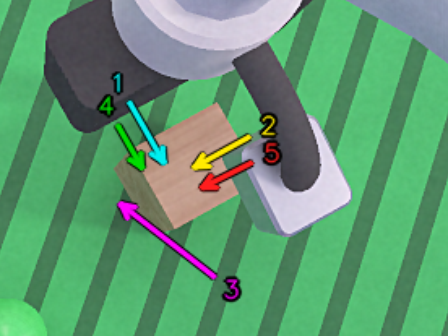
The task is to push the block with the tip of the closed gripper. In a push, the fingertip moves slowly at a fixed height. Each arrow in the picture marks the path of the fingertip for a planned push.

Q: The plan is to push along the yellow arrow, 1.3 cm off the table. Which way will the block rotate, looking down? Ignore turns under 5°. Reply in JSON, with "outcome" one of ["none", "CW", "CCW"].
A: {"outcome": "none"}
